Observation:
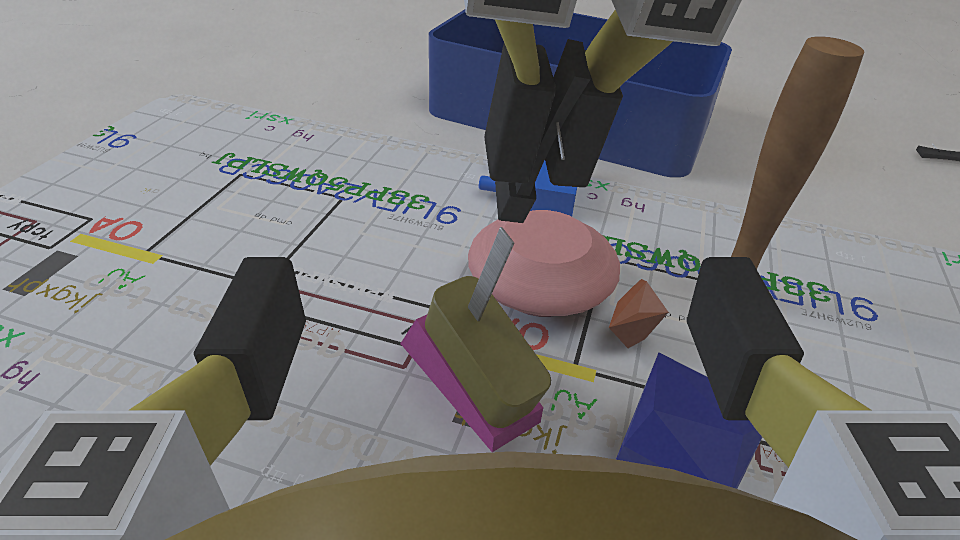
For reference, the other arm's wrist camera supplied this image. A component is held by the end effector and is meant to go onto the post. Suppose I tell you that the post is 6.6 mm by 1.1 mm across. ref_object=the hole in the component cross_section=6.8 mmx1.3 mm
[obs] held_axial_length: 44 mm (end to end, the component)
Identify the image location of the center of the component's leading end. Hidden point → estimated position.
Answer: [508, 202]

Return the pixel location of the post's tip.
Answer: [507, 235]

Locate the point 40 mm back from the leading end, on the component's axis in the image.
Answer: [570, 75]

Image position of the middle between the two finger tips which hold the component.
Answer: [534, 161]

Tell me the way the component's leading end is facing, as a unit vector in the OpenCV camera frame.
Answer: [-0.27, 0.51, 0.82]

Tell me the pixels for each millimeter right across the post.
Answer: 3.6

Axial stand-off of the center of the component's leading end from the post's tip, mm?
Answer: 19.2 mm

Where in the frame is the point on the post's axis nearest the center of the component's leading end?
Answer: [527, 188]

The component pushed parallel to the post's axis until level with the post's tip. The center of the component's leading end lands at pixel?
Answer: [490, 249]

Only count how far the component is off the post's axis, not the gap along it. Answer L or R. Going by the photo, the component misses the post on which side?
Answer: L

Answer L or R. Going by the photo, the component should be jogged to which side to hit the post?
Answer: R

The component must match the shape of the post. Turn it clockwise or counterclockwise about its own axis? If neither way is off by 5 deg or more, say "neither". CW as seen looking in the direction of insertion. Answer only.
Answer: Counterclockwise

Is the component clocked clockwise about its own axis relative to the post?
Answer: Yes

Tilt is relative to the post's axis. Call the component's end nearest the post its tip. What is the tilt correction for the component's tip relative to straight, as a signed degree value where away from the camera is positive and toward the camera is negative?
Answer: -2°

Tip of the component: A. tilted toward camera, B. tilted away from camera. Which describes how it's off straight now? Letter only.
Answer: B

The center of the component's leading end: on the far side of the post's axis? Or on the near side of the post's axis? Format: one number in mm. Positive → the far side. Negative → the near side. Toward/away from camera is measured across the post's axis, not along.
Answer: -7.1

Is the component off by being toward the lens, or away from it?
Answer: Toward the lens, 7.1 mm.

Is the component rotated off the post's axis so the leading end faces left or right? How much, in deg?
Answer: Left, 3 deg

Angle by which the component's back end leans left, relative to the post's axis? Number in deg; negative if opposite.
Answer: -3

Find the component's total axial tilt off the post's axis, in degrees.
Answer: 3 deg
